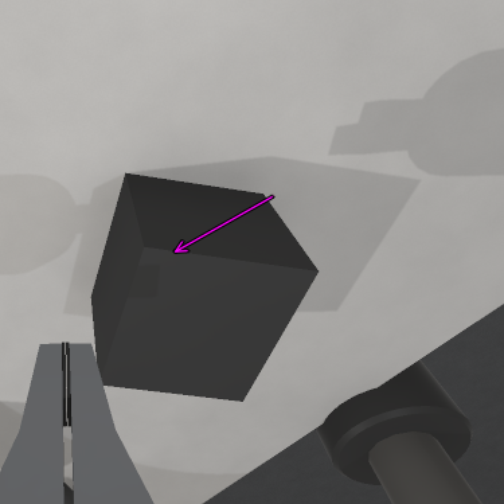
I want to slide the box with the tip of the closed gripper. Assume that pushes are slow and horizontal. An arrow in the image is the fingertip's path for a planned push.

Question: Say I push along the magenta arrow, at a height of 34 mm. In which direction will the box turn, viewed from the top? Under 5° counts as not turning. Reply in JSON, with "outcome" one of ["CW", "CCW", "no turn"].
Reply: {"outcome": "CCW"}

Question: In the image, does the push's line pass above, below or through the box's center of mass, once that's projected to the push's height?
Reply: Above it

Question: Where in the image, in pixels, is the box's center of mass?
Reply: [183, 286]

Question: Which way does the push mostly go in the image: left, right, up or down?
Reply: left
